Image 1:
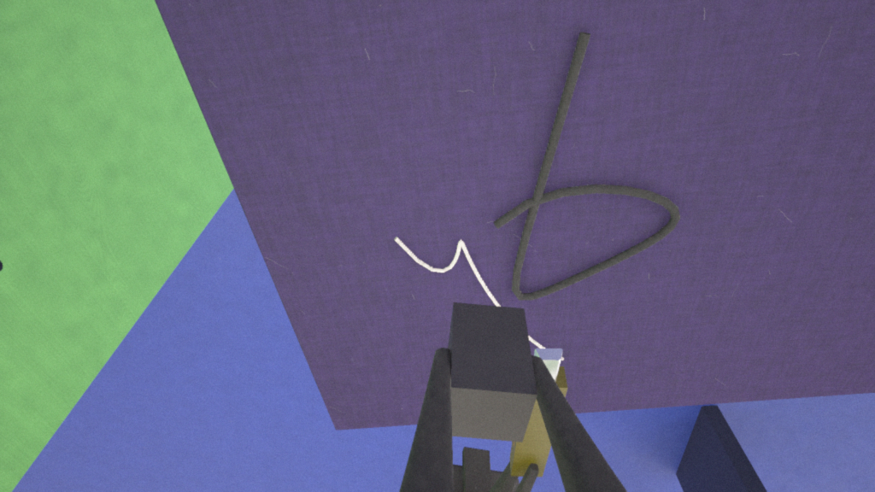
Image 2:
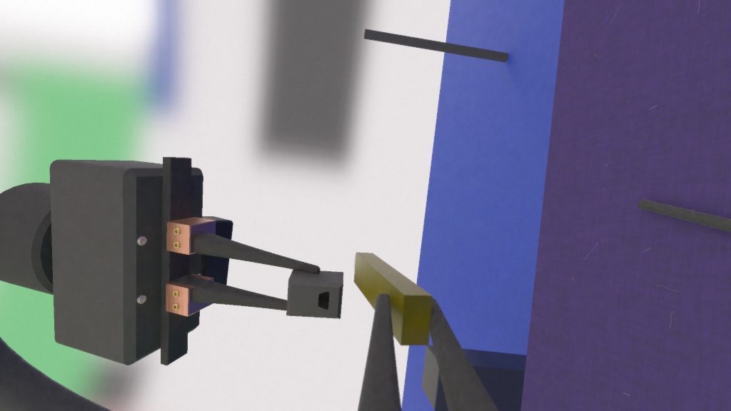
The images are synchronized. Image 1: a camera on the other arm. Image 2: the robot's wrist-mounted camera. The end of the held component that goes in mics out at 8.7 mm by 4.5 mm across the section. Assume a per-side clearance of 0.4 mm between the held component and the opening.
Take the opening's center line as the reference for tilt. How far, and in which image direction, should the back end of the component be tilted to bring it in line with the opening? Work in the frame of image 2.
8° to the left
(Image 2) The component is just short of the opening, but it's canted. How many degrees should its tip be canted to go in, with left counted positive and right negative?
-8°
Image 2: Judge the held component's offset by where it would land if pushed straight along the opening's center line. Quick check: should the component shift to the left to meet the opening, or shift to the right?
It should shift to the left.
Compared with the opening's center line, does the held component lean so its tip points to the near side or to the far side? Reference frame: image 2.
far side
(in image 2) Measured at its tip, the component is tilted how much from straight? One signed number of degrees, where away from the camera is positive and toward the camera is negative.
+6°
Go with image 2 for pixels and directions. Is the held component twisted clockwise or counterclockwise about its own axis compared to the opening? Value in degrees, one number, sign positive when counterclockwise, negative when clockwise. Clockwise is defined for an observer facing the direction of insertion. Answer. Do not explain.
0
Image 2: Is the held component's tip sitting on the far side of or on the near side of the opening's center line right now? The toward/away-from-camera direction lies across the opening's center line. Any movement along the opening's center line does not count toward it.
near side
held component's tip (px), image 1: (549, 354)
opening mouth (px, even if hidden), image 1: (482, 382)
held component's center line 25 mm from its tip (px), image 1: (541, 395)
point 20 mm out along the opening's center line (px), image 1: (473, 424)
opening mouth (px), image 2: (323, 300)
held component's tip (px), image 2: (358, 262)
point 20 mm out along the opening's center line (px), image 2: (321, 317)
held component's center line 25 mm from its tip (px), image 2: (368, 272)
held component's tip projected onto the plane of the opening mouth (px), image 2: (357, 260)
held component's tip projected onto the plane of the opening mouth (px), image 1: (552, 346)
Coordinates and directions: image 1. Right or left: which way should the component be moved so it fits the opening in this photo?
left
